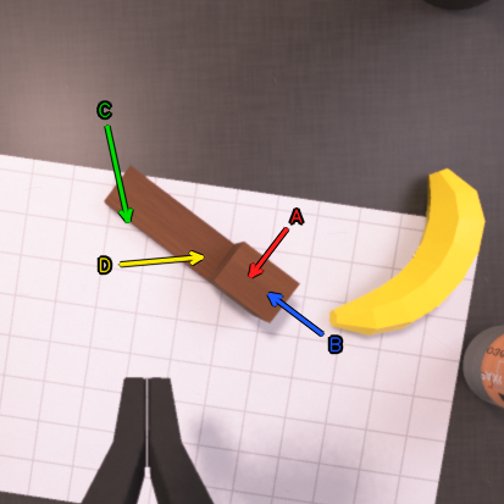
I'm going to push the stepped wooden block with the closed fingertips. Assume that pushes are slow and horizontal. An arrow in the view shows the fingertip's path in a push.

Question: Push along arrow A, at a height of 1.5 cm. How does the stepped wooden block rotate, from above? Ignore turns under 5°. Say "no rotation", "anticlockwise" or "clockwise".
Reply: clockwise
